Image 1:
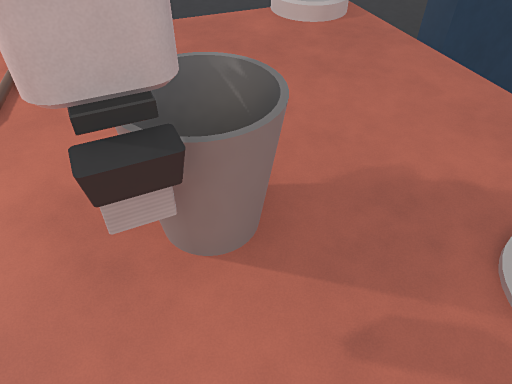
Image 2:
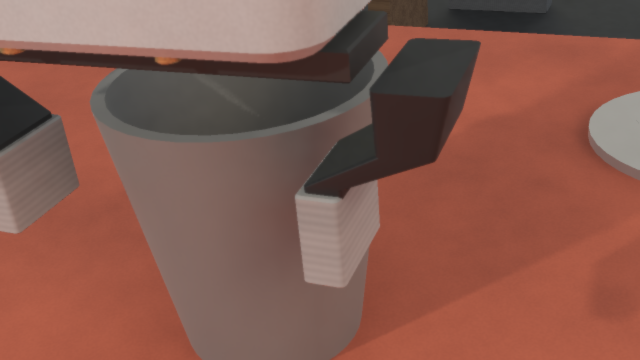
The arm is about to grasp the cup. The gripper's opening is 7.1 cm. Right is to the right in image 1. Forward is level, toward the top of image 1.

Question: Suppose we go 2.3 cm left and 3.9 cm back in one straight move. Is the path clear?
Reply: Yes.
